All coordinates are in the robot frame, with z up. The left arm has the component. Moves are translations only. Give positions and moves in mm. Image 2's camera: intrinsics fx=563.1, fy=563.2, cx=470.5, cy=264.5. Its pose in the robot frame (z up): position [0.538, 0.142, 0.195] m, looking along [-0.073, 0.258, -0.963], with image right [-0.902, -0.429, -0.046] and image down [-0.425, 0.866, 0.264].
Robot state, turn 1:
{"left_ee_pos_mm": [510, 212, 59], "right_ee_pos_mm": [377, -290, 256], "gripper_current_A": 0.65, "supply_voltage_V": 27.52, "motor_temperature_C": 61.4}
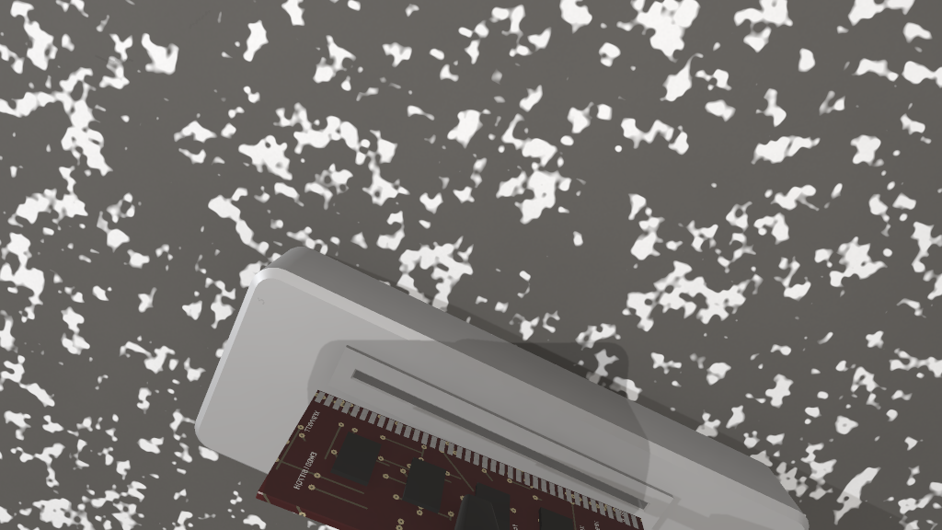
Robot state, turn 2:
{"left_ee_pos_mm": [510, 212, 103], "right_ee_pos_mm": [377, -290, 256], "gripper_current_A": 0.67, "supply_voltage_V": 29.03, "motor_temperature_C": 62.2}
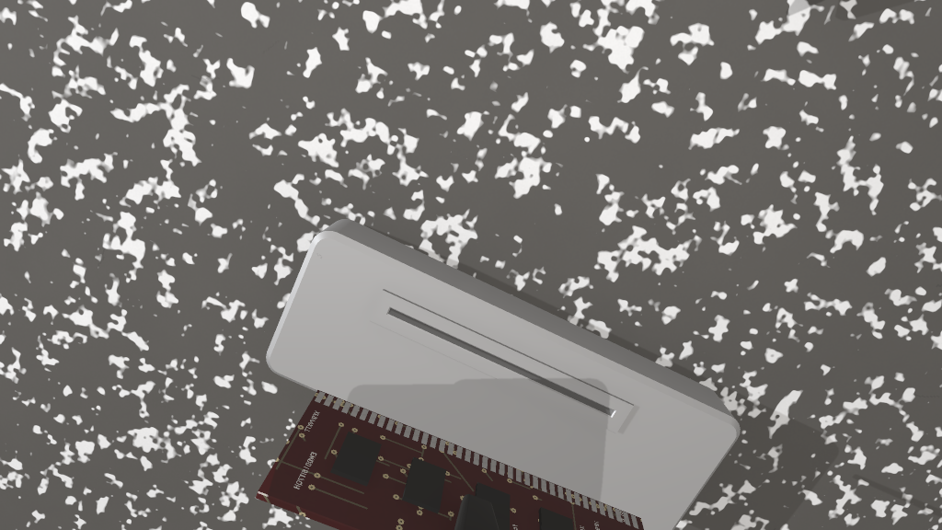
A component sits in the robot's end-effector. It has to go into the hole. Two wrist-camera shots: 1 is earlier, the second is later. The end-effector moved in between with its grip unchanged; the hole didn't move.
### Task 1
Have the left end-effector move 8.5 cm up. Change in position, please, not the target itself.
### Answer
[0, 0, 85]
